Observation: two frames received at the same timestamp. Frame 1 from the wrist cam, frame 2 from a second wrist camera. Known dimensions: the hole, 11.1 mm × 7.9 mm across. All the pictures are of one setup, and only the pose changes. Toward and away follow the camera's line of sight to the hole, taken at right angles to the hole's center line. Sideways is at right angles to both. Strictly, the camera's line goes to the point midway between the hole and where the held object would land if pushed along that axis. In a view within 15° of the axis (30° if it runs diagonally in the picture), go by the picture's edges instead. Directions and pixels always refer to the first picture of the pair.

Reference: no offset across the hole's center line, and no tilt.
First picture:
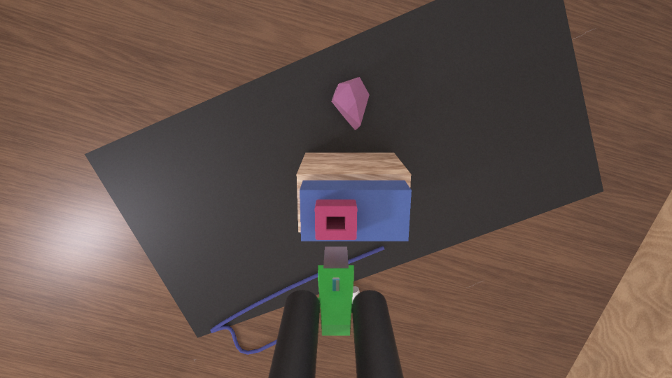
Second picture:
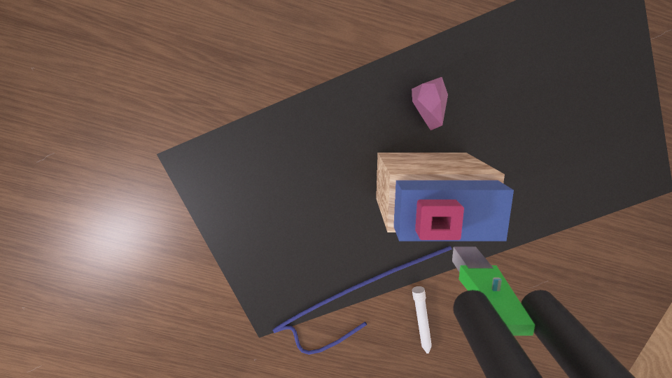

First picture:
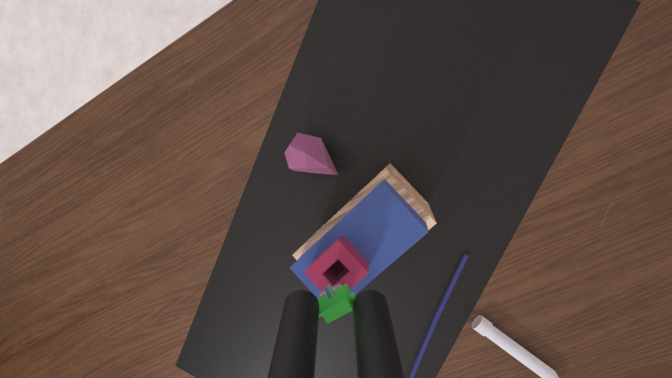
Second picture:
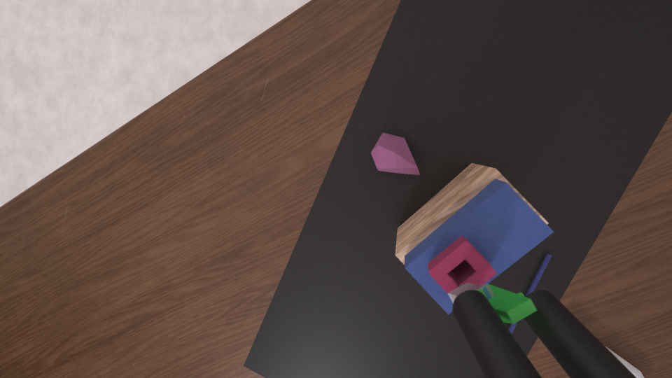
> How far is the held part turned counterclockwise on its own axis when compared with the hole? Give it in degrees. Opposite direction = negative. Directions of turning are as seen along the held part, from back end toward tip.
-16
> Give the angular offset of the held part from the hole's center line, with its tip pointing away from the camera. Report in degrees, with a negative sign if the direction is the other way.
21
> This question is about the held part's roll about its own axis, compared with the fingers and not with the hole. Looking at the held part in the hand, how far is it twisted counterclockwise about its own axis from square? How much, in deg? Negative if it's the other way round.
27
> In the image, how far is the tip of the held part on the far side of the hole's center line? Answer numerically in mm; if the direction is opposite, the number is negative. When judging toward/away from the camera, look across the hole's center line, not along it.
10
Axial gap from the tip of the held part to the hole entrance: 2 mm
